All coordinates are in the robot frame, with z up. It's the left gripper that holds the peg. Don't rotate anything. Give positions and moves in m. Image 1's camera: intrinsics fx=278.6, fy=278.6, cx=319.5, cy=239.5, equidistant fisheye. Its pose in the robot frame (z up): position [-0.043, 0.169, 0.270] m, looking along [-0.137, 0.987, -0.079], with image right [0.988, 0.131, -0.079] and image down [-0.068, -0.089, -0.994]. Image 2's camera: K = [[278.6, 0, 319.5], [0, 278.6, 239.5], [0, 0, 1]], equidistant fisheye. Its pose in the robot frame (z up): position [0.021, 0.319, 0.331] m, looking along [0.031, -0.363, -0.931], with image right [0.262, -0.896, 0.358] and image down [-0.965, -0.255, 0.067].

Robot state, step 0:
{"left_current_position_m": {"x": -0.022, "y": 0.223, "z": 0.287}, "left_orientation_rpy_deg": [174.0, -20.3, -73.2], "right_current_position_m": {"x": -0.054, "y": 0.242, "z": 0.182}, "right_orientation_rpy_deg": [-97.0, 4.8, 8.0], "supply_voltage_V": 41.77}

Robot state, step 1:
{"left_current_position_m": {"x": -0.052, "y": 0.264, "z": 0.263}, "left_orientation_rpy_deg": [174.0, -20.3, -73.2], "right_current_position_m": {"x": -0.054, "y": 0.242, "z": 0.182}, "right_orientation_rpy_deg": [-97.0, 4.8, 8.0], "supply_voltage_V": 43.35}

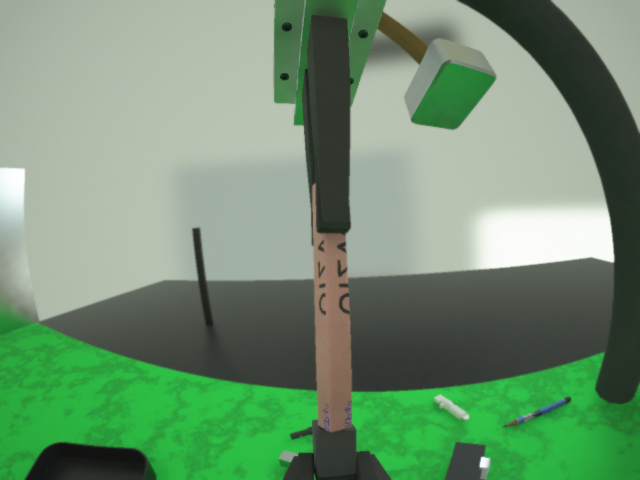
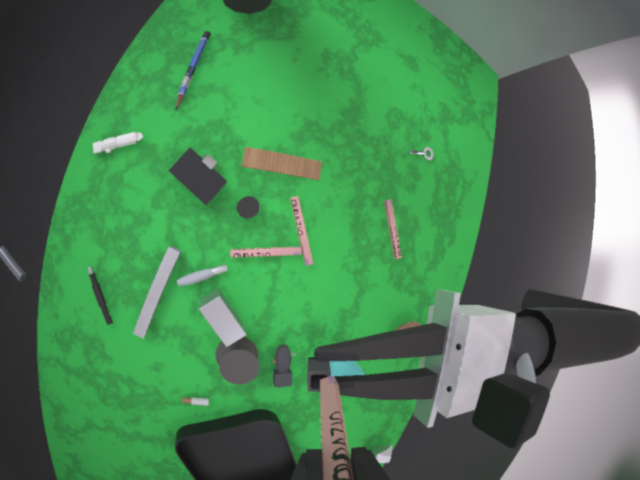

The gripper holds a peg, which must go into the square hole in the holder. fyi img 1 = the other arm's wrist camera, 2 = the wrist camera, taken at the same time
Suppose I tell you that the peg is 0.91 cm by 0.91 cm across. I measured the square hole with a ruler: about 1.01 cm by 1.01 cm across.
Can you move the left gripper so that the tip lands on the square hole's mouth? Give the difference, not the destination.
{"x": -0.001, "y": 0.005, "z": -0.003}
